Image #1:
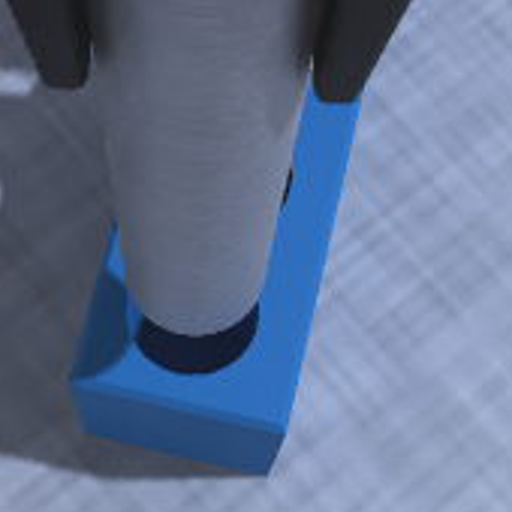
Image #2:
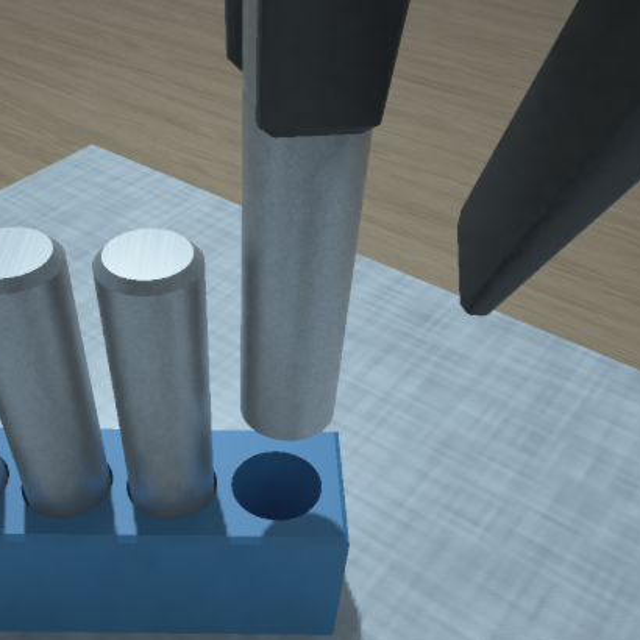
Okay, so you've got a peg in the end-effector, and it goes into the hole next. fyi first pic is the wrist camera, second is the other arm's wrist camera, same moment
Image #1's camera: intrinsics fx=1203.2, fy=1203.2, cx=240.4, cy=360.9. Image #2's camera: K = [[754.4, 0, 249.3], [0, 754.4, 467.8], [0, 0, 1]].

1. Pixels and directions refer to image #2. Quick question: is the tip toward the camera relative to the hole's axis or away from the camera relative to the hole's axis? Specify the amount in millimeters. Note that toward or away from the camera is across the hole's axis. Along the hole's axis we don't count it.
0 mm

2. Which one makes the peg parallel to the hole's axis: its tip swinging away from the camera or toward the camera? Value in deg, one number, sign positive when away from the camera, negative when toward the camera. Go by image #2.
-0.2

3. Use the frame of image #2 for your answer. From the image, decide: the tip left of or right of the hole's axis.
right

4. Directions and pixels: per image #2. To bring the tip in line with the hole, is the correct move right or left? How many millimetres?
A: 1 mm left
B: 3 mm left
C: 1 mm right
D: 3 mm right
A
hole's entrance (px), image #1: [192, 311]
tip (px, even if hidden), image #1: [194, 271]
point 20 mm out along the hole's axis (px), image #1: [194, 272]
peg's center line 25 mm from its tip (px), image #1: [197, 208]
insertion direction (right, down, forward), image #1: [-0.05, 0.26, 0.96]
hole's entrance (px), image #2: [276, 484]
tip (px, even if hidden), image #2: [286, 413]
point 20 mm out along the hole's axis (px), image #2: [279, 427]
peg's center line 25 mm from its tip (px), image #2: [293, 322]
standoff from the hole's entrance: 24 mm
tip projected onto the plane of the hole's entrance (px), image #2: [282, 483]
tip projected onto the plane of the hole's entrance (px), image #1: [192, 319]
